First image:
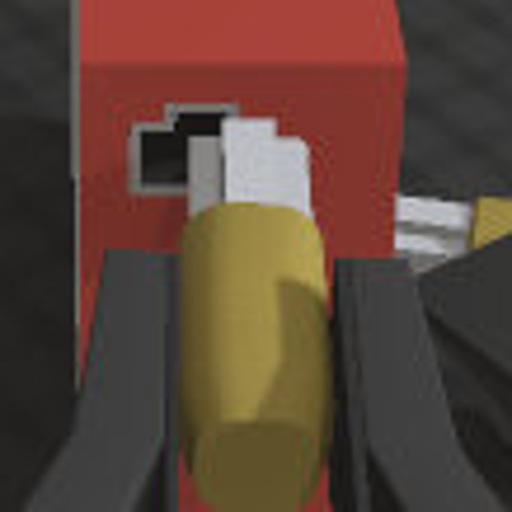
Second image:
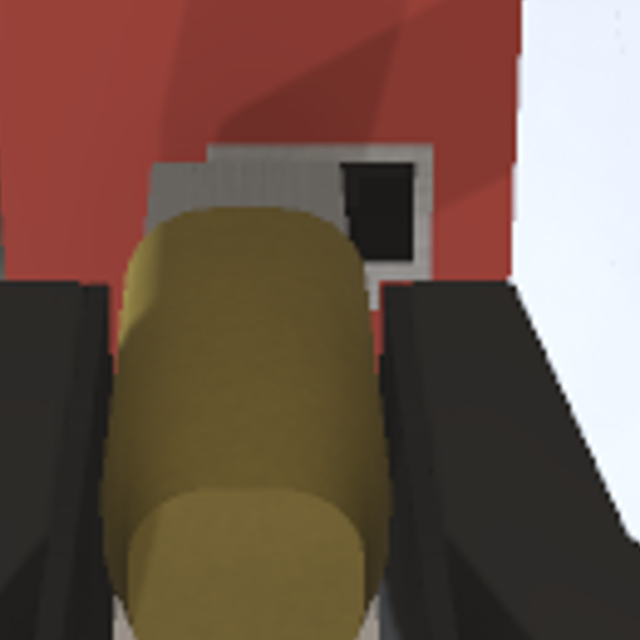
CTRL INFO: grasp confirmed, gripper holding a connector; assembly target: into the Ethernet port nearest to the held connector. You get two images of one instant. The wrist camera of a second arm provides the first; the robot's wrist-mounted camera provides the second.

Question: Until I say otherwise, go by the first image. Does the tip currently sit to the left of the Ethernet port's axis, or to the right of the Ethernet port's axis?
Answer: Right
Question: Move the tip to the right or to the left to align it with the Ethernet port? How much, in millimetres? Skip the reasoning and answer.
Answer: 5 mm left
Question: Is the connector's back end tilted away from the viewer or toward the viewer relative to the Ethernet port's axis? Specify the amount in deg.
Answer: 1° toward
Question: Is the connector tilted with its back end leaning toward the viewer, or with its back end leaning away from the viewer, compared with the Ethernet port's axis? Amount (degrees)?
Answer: 1° toward
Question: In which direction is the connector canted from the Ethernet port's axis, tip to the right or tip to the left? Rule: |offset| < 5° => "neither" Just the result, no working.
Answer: neither
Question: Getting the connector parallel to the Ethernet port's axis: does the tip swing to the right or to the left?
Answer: Left
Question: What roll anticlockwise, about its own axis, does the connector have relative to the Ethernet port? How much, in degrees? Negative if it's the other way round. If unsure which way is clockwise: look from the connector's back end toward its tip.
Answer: -1
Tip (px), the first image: [246, 163]
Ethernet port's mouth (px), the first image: [200, 158]
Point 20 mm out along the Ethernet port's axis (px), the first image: [209, 287]
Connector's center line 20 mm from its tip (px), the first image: [250, 290]
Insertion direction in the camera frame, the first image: [-0.02, -0.46, 0.89]
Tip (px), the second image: [246, 209]
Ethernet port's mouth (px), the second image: [319, 212]
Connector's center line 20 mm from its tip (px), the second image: [246, 352]
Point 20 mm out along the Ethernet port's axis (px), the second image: [316, 349]
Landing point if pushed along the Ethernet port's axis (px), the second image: [246, 206]
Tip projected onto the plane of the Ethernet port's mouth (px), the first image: [245, 161]
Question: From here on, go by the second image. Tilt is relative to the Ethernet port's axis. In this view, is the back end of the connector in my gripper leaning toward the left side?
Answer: No
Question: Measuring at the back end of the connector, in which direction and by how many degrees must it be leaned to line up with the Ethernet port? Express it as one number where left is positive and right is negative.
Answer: +2°
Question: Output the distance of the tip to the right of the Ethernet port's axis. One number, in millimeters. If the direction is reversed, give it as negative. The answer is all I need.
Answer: -5
